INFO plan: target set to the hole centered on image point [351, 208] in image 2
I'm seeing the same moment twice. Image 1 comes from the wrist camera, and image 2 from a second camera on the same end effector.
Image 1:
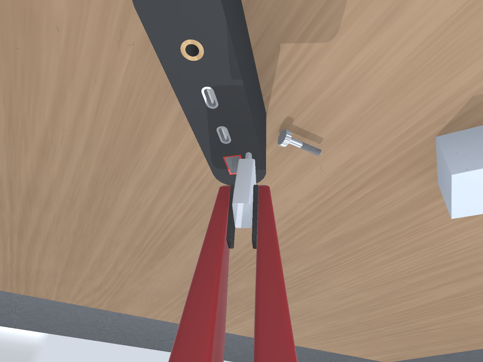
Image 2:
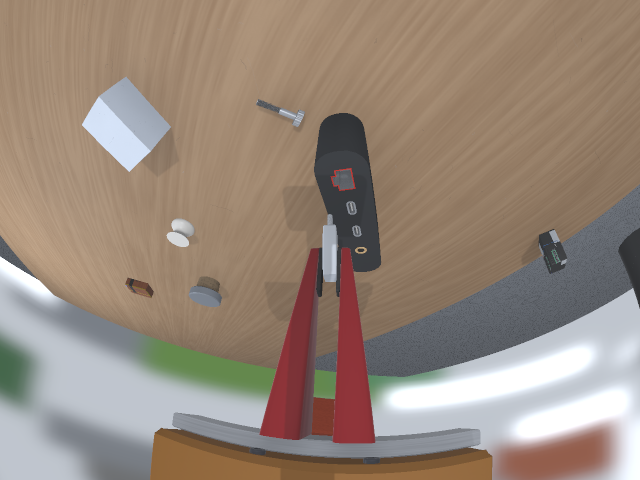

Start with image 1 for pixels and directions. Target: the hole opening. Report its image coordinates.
(223, 135)
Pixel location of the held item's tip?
(249, 160)
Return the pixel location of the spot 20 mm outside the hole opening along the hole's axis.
(219, 172)
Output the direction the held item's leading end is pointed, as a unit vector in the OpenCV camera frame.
[0.10, -0.66, 0.75]
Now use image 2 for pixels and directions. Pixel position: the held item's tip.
(330, 218)
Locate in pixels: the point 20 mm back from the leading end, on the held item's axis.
(330, 255)
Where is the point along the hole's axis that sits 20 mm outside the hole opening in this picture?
(352, 237)
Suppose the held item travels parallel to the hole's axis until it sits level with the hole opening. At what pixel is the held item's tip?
(331, 203)
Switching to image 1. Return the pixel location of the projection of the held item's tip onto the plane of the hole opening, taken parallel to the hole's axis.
(249, 141)
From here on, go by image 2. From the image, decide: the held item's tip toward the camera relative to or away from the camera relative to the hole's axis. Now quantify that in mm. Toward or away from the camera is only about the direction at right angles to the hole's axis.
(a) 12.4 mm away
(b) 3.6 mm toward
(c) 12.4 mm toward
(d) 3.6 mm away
b
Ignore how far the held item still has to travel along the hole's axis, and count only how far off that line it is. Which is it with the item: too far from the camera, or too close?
Too close to the camera, 3.6 mm.
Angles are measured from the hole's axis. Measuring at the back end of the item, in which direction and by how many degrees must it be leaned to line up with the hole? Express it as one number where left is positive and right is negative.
+2.3°
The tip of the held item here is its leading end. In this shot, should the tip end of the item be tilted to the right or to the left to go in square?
It should be tilted to the right.
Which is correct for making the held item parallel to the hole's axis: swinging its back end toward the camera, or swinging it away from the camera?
toward
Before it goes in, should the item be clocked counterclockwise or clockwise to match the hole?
counterclockwise
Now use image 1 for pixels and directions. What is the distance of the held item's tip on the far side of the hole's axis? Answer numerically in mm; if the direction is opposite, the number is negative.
2.5
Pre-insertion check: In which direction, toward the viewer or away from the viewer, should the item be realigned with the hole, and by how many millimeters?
Toward the viewer, 2.5 mm
